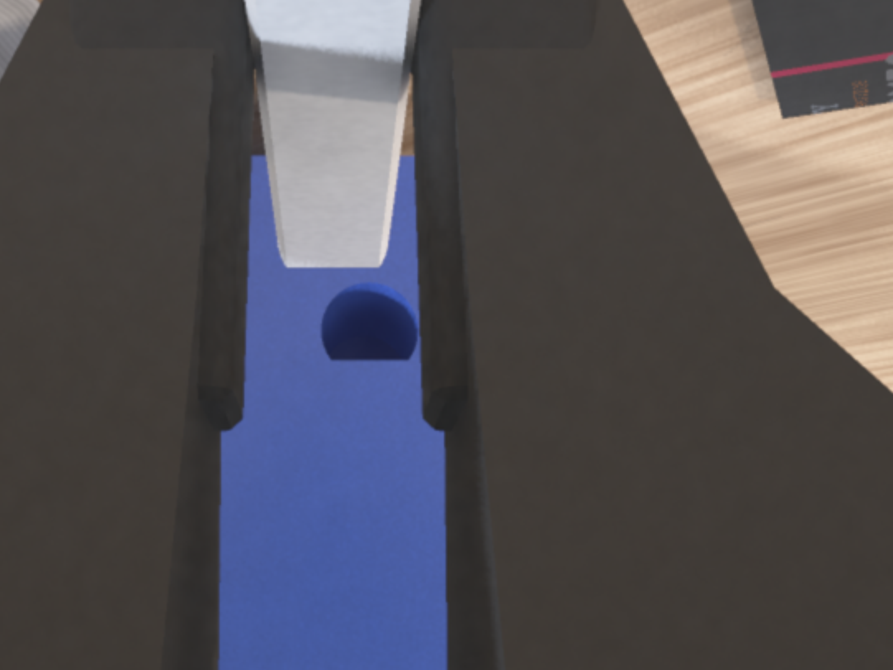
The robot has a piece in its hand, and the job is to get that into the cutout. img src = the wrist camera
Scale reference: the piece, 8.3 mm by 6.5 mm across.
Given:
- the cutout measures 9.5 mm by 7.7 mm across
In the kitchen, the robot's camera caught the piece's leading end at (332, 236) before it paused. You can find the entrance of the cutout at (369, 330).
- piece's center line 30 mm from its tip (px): (332, 63)
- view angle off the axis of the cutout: 13.6 deg
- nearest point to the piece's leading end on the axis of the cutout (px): (380, 235)
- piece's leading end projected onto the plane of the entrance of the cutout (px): (332, 331)
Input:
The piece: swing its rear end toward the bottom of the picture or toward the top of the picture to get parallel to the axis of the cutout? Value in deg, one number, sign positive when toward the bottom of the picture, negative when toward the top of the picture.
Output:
0.0
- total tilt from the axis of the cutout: 0.0 deg
